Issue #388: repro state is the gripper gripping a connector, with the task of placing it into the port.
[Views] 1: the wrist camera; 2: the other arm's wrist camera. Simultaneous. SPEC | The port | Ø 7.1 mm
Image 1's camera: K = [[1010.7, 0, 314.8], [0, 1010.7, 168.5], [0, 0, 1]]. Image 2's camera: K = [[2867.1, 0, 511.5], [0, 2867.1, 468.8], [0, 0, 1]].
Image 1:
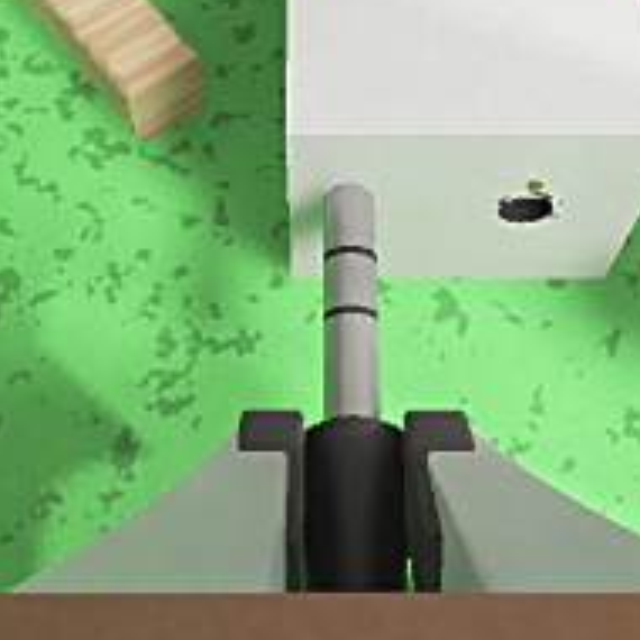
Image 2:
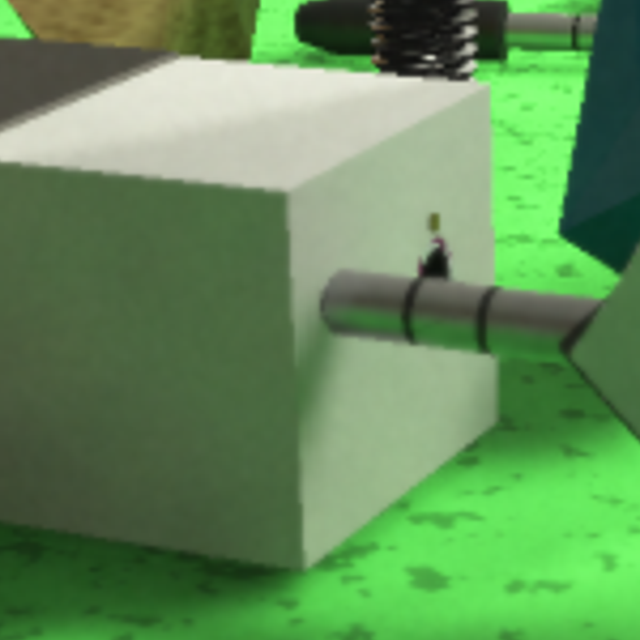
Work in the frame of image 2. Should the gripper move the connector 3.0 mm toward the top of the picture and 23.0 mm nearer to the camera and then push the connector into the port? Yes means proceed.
No. That move goes the wrong way. Shift the connector 3.0 mm toward the top of the picture and 23.0 mm further from the camera. Then push it straight in.
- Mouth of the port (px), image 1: (525,209)
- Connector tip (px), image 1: (348,192)
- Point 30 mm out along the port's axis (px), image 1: (555,444)
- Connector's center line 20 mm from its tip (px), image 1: (351,345)
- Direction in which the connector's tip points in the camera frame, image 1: [0.00, -0.85, 0.53]
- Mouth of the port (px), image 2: (434,281)
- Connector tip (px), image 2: (331,300)
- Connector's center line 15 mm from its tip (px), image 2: (475,318)
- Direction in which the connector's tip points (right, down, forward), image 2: [-0.91, -0.13, 0.39]
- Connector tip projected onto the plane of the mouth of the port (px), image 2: (330,300)
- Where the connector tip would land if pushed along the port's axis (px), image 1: (348,191)
